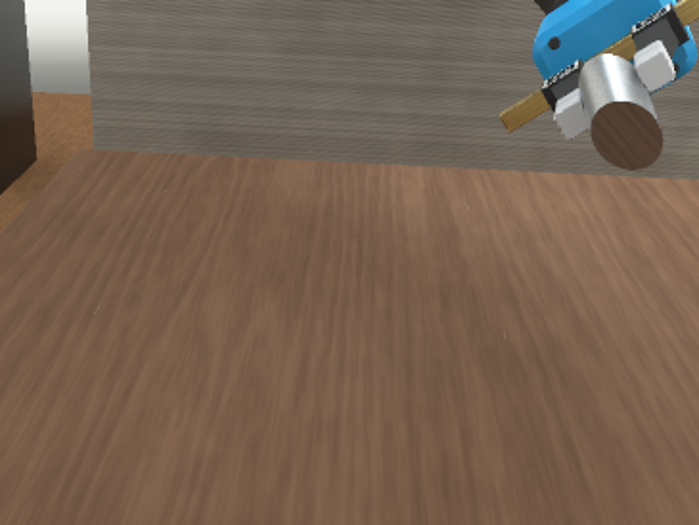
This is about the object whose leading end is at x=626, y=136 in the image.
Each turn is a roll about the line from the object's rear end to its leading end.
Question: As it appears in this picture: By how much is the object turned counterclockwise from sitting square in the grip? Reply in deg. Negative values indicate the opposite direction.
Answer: 8
